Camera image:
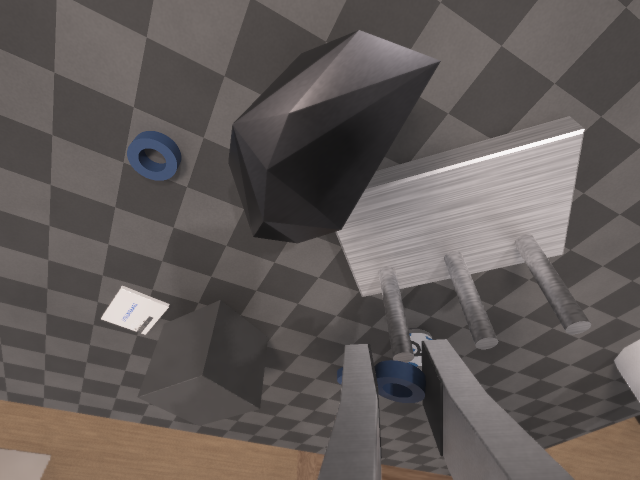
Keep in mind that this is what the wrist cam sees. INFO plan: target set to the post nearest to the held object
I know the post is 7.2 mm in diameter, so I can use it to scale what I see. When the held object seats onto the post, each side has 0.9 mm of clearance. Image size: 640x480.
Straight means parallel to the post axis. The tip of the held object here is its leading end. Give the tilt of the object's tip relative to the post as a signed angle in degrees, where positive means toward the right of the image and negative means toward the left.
+16°
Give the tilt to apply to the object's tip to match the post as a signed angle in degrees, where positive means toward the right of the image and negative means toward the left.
-16°
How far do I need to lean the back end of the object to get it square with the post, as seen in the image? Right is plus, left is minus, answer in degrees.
16°
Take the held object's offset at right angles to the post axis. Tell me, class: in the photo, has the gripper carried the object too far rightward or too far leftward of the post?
It has carried it too far leftward.
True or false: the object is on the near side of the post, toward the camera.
True
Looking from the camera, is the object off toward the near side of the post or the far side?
Near side
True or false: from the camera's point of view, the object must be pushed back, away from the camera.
True
